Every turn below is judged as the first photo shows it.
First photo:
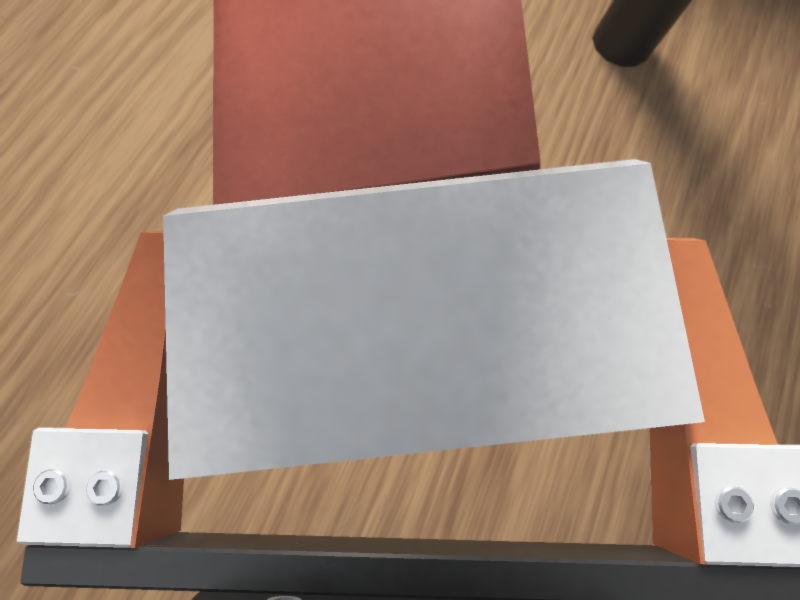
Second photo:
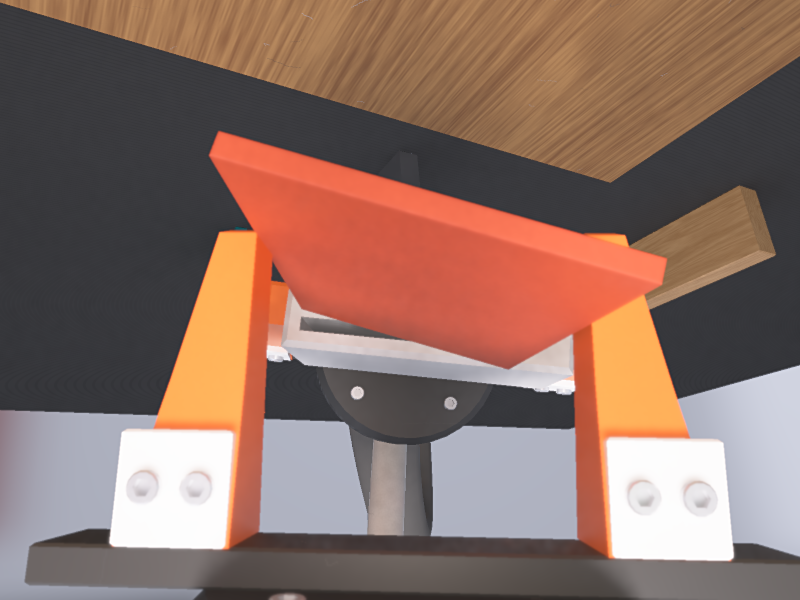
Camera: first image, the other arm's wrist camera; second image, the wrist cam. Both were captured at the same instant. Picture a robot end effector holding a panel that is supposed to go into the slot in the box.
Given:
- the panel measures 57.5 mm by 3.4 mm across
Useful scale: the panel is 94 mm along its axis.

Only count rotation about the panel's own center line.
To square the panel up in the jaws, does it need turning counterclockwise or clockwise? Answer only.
Clockwise
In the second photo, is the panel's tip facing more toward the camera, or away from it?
Away
